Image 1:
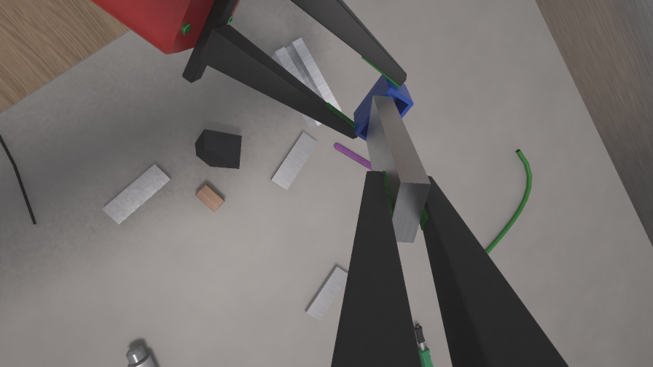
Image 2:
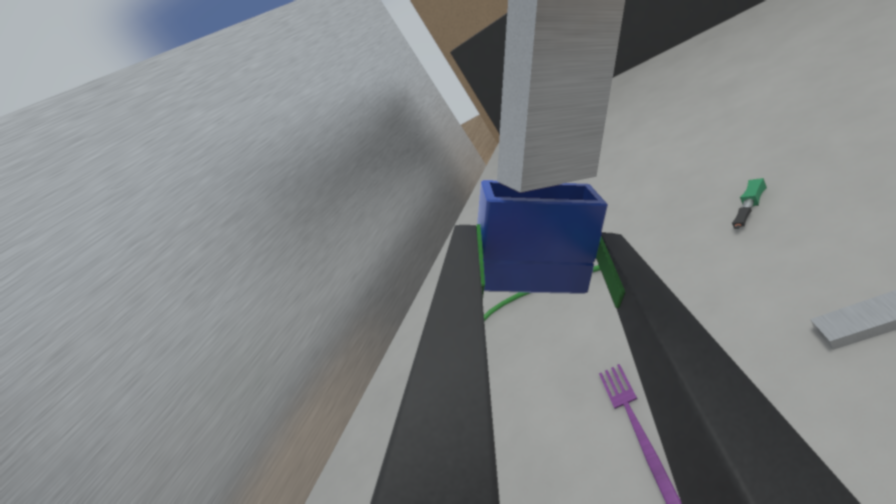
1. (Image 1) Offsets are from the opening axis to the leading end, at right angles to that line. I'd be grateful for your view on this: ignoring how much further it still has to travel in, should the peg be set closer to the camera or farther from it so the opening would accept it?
farther
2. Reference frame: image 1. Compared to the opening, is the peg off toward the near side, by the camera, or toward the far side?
Toward the near side, 2.5 mm.
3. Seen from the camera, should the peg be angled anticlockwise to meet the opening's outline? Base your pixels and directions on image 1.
No
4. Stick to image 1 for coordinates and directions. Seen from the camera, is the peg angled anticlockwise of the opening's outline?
Yes
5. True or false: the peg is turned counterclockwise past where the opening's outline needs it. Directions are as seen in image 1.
True
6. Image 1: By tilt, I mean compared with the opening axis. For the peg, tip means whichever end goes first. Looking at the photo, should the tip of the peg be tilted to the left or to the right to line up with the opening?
To the right.
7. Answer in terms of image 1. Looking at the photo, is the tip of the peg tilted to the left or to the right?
To the left.
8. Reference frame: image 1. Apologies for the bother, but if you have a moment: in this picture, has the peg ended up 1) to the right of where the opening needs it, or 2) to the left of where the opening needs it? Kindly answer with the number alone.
2
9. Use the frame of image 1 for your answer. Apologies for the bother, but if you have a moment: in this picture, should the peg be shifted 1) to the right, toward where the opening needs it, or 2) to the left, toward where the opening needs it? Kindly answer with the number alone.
1
